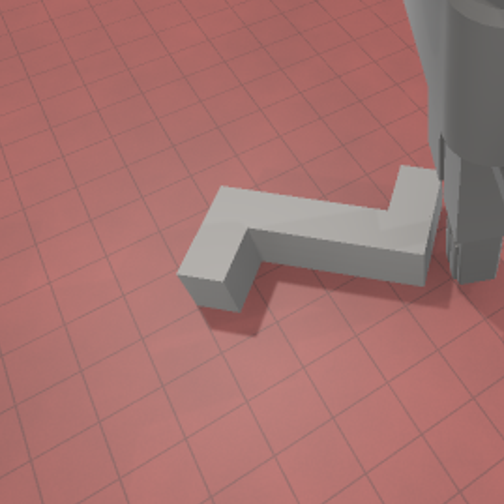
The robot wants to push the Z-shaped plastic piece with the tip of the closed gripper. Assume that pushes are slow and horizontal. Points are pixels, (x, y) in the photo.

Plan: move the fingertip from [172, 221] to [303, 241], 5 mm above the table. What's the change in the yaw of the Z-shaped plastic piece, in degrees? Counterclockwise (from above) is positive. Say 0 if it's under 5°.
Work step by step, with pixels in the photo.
In the photo, it goes mostly right.
The center of mass is at [323, 236]. Projected to the push's height, it's at [325, 245].
The push's line passes through the center of mass.
Pushing right, through the center of mass, slides it with almost no turn.
Answer: 0
